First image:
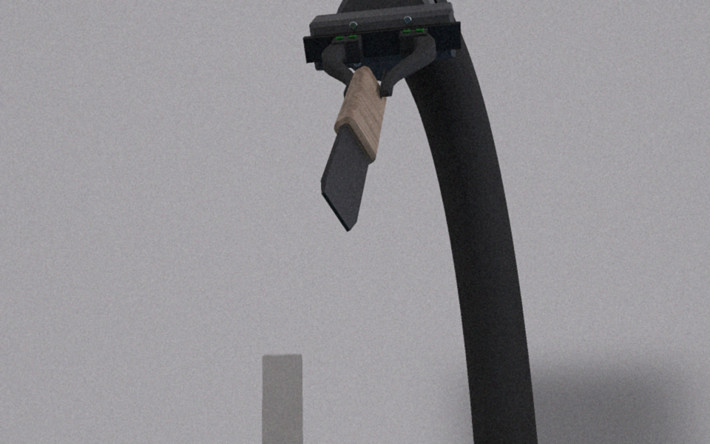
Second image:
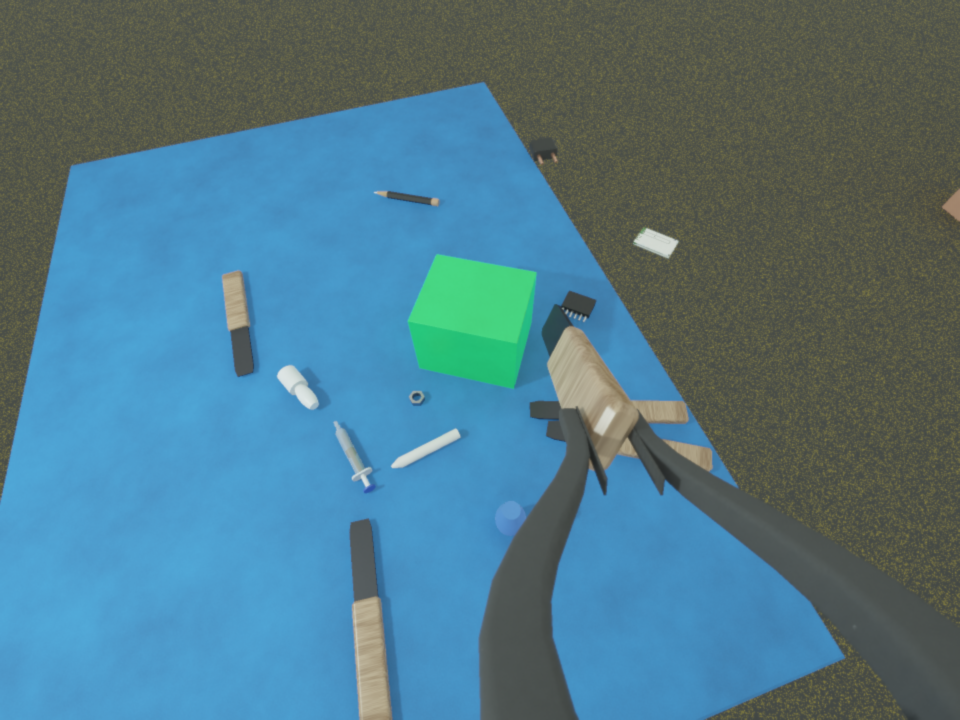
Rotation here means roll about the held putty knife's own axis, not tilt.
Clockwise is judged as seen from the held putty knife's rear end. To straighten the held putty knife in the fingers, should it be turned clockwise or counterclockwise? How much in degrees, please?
counterclockwise, 25°
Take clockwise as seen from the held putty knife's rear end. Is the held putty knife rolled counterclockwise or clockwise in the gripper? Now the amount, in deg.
clockwise, 25°
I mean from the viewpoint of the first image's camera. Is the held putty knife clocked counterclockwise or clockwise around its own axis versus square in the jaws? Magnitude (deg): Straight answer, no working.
counterclockwise, 25°
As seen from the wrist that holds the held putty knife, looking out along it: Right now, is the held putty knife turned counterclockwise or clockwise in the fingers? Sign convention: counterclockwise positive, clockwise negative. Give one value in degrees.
-25
